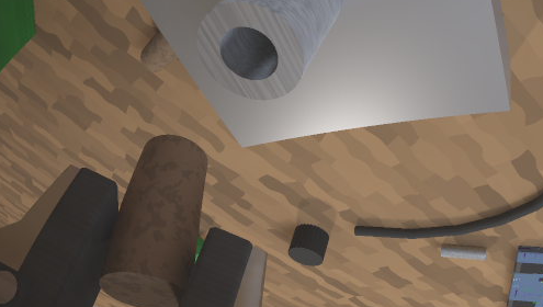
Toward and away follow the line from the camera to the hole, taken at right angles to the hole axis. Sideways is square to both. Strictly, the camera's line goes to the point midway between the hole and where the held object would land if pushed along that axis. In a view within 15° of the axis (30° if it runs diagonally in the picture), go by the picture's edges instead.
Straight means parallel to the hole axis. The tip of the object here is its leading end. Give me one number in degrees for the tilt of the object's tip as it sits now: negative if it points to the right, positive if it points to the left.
+12°

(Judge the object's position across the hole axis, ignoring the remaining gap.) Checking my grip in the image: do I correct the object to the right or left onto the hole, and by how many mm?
Right, 1.0 mm

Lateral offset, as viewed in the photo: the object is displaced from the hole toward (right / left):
Left
